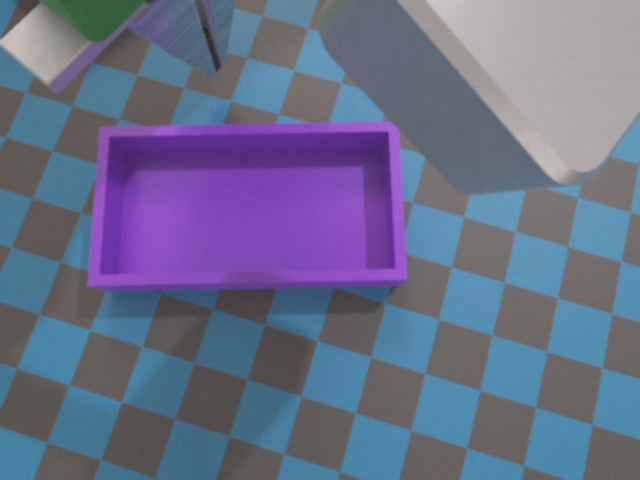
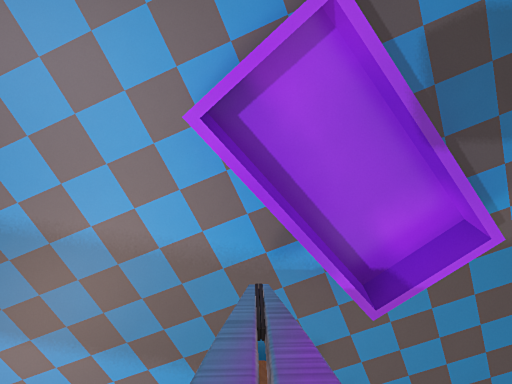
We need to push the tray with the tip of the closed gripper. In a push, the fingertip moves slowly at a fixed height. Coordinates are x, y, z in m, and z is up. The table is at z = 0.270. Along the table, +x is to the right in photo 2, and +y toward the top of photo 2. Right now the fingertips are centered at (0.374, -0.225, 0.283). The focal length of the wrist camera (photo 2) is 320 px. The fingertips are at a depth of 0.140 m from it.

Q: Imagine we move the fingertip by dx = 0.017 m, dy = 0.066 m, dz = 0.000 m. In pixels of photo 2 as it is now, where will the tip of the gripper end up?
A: (306, 139)

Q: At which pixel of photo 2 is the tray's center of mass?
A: (347, 172)

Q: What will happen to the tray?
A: It slides, and turns clockwise by about 30° (seen from above).
